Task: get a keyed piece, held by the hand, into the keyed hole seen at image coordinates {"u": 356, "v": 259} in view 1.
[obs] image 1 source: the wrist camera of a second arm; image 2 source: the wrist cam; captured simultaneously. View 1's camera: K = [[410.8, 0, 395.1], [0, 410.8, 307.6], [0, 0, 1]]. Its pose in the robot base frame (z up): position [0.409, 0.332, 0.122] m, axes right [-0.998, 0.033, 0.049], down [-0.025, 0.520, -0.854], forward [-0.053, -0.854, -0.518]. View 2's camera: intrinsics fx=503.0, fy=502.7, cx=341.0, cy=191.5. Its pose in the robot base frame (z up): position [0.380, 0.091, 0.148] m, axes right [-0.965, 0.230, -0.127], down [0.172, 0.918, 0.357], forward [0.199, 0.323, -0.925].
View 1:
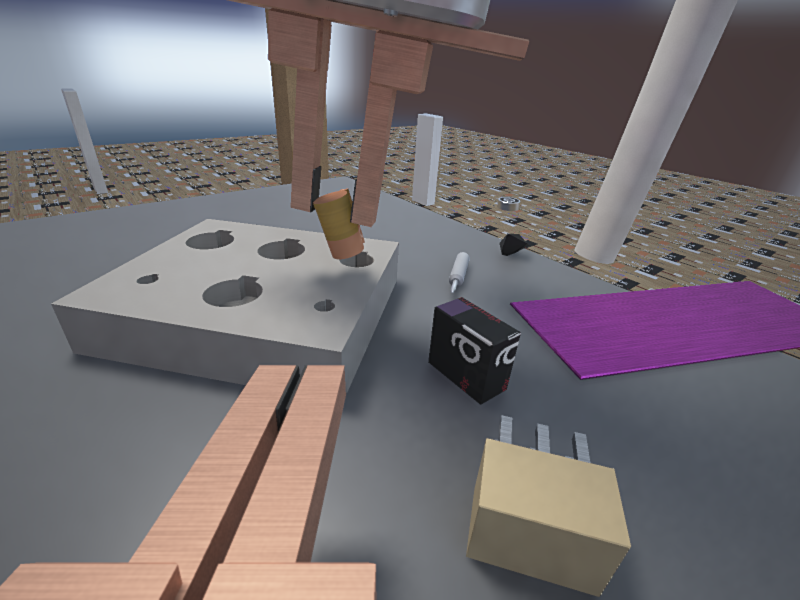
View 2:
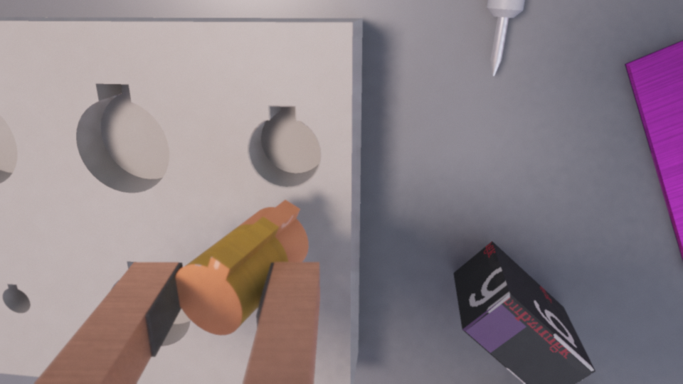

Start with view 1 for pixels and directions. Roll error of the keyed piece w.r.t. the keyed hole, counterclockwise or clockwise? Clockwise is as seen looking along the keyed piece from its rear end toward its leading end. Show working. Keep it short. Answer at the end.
Across its leading end, its midline runs from (335, 260) to (360, 243)
Matched to the keyed hole, that would run from (342, 260) to (353, 243)
So it's rolled about 25° clockwise
Answer: clockwise
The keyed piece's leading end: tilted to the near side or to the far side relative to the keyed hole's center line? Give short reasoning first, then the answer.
Leading end at (348, 251)
20 mm back along its center line: (335, 214)
If it were straight, that would be at (347, 213)
The difference has a component of 0.5 px to the far side
At about 0.68 px/mm, that's 0.5 / 0.68 = 0.7 mm
Its rear end leans asin(0.7 / 20) = 2° that way, so its leading end points to the near side
Answer: near side
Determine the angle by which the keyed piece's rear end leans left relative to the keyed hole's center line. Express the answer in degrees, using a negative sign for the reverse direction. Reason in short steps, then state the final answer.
Leading end at (348, 251)
20 mm back along its center line: (335, 214)
If it were straight, that would be at (347, 213)
The difference has a component of 12.1 px left
At about 2.09 px/mm, that's 12.1 / 2.09 = 5.8 mm
Its rear end leans asin(5.8 / 20) = 17° that way, so its leading end points right
Answer: 17
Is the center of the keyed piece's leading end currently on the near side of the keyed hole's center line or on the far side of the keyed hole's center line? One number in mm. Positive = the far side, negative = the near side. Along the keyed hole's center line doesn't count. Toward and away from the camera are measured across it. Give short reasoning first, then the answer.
View 1: leading end at (348, 251), keyed hole at (356, 259)
View 2: leading end at (278, 237), keyed hole at (284, 153)
Let g be the gap along the axis, d the offset away from view 1's camera, and s the offset to the right in view 1
s ≈ -4.5 mm
In view 1 it looks 4.0 mm out along the axis: 0.91 g + 0.42 d = 4.0
In view 2 it looks 12.2 mm across the axis (right is positive): -0.83 d + 0.56 s = 12.2
Solving: g = 12.6 mm, d = -17.7 mm
Answer: -17.7
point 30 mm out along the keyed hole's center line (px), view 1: (356, 207)
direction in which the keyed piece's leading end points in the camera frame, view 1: [0.24, 0.83, 0.50]
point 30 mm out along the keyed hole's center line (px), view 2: (250, 194)
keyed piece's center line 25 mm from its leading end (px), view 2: (217, 291)
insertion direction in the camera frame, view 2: [0.13, -0.36, 0.93]
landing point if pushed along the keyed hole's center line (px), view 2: (289, 217)
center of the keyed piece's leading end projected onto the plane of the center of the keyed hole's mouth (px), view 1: (348, 273)
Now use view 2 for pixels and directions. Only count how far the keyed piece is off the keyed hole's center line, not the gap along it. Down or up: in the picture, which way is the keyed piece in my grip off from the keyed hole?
down
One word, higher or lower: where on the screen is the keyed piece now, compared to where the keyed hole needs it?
lower
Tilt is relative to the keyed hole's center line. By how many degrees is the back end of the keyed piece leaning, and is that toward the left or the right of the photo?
17°, toward the left.
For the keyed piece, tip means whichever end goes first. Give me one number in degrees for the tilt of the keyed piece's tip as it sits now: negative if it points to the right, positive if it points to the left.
-17°
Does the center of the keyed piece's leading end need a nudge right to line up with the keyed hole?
no
